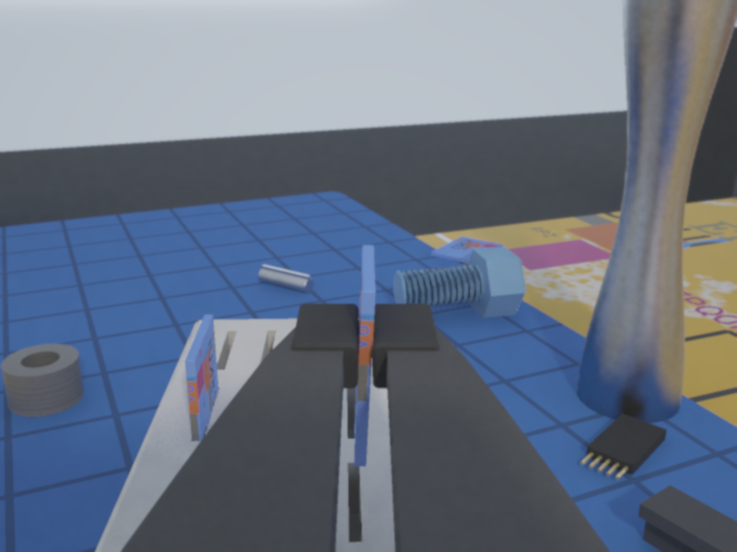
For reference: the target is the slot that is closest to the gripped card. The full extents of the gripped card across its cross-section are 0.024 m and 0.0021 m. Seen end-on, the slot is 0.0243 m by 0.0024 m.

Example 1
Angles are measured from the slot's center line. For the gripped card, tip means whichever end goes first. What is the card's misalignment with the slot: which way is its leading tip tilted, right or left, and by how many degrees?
Left, 3 degrees

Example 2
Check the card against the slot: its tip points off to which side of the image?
Left

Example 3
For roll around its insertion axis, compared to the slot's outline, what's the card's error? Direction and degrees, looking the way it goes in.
Clockwise 2°

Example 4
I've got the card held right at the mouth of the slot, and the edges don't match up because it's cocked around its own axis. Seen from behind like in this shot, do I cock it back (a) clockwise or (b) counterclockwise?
b

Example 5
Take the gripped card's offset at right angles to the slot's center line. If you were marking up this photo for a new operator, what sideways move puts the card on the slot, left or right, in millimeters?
Left, 1 mm

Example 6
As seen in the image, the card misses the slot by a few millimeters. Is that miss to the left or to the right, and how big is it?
To the right, 1 mm
